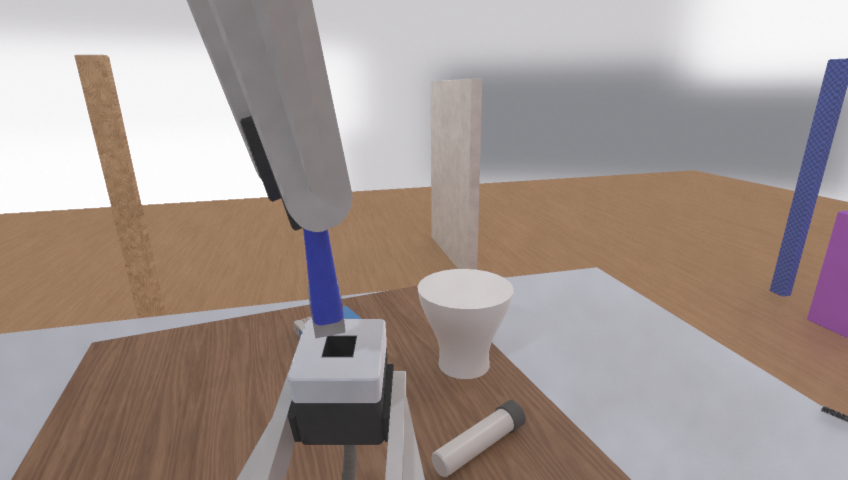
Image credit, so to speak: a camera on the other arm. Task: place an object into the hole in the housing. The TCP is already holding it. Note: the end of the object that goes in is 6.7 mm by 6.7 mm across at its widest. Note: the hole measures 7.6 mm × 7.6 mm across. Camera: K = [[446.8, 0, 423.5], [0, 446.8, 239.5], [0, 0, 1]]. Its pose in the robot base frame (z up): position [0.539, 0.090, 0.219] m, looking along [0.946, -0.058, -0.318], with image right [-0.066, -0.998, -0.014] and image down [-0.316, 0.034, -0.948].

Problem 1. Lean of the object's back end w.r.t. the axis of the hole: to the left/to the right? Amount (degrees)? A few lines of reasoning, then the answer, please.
Tip at (329,326)
20 mm back along its center line: (318,251)
If it were straight, that would be at (318,251)
The difference has a component of 0.0 px to the right
At about 5.03 px/mm, that's 0.0 / 5.03 = 0.0 mm
Its back end leans asin(0.0 / 20) = 0° that way
Answer: 0°

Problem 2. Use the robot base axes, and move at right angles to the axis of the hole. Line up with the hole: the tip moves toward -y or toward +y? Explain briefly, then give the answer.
Move to the right ≈ 1.8 mm, along [0.19, -0.98, 0.04]
Move further from the camera ≈ 2.8 mm, along [0.96, 0.19, 0.20]
y: 1.8 × -0.98 + 2.8 × 0.19 = -1.2 mm
Answer: -y

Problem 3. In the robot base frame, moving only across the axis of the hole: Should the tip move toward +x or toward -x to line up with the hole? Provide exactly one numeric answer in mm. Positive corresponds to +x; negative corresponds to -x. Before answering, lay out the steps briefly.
Move to the right ≈ 1.8 mm, along [0.19, -0.98, 0.04]
Move further from the camera ≈ 2.8 mm, along [0.96, 0.19, 0.20]
x: 1.8 × 0.19 + 2.8 × 0.96 = 3.0 mm
Answer: 3.0

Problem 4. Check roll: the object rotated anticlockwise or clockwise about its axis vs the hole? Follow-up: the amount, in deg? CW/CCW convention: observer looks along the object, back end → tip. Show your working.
Across its tip, its midline runs from (314,329) to (343,323)
Matched to the hole, that would run from (314,326) to (343,326)
So it's rolled about 16° anticlockwise
Answer: anticlockwise, 16°

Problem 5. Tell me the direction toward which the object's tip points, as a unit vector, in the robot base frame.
[0.21, 0.00, -0.98]

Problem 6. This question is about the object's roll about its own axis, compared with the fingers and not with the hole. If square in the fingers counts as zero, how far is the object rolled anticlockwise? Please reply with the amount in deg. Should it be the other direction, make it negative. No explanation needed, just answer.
-16

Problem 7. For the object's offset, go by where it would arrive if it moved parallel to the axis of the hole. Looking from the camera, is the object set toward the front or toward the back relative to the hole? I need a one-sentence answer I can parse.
It is set toward the front.

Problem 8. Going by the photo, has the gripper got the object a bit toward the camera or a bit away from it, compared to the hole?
A bit toward the camera, 2.8 mm.

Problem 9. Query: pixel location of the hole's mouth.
(339,346)

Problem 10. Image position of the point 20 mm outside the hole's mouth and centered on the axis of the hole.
(331,279)

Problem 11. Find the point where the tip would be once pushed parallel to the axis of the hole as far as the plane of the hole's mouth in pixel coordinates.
(333,355)
